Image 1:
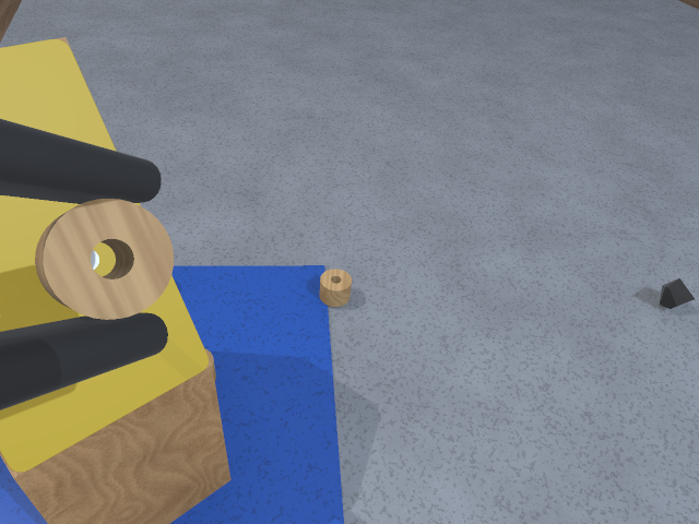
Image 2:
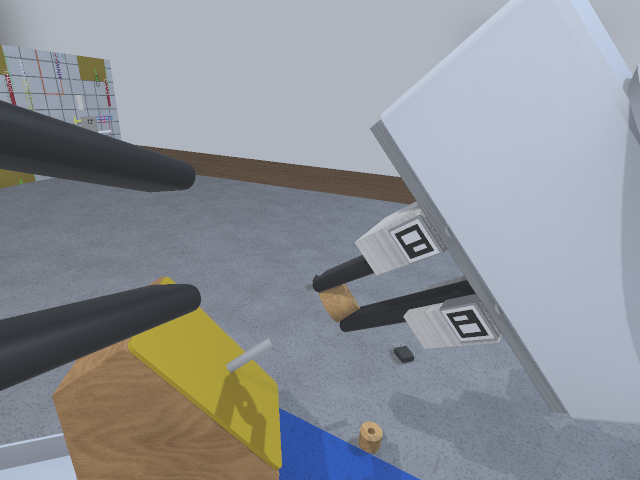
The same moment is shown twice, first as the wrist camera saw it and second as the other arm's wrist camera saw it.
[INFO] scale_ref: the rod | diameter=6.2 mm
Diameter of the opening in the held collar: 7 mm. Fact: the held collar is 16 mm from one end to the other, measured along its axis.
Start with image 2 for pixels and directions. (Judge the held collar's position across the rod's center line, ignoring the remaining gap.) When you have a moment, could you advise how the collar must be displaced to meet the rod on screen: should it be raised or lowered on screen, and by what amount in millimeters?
Raised, 1.0 mm

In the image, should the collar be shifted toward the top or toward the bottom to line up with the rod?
Toward the top

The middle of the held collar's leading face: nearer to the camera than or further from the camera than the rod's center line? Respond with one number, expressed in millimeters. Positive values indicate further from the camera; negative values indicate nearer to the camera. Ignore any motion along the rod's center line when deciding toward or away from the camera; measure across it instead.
-4.4

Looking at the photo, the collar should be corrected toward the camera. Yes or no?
No
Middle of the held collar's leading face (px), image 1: (96, 259)
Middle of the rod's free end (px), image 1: (86, 260)
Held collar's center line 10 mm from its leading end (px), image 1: (106, 259)
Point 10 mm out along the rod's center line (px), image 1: (93, 259)
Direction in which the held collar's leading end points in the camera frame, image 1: [-0.57, 0.00, 0.82]
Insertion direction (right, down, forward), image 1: [-0.57, 0.00, 0.82]
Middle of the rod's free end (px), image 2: (272, 341)
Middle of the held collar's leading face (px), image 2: (328, 307)
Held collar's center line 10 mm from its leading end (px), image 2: (342, 298)
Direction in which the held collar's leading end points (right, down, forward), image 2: [-0.83, 0.55, 0.09]
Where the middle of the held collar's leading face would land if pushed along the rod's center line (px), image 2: (270, 343)
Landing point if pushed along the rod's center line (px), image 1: (67, 260)

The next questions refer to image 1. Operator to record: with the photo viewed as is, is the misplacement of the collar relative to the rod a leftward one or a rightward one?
Leftward
